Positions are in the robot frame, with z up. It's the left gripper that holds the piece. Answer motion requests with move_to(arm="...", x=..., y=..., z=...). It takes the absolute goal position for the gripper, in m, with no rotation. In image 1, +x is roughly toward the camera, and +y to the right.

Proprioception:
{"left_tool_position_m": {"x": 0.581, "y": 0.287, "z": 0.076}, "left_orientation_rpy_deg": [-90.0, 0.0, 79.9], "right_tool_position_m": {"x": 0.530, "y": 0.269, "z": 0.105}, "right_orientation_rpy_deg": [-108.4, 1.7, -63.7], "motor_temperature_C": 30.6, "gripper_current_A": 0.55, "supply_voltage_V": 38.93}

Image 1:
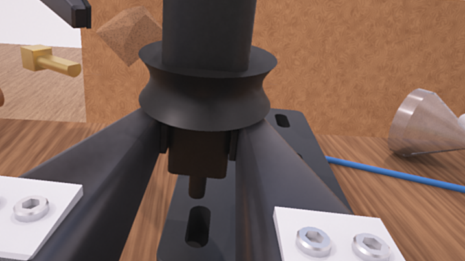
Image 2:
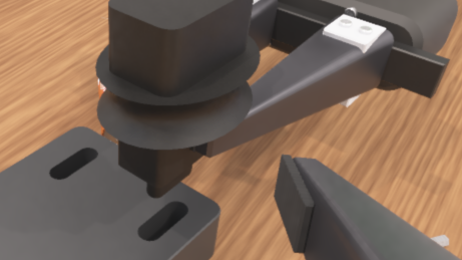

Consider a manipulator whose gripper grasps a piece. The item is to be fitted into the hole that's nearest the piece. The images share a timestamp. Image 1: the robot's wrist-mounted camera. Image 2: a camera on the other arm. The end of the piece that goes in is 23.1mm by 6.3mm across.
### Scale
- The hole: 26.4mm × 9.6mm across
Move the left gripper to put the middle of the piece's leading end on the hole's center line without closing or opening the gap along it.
move_to(arm="left", x=0.581, y=0.288, z=0.076)
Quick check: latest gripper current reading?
0.55 A
